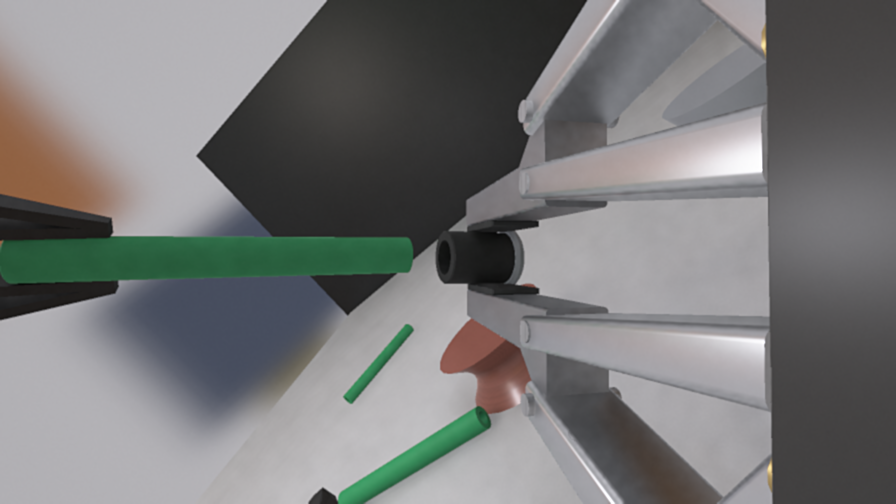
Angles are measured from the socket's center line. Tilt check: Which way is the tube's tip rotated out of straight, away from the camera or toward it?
The tip is rotated 3° away from the camera.

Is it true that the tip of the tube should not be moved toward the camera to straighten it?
No

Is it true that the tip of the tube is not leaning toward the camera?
Yes
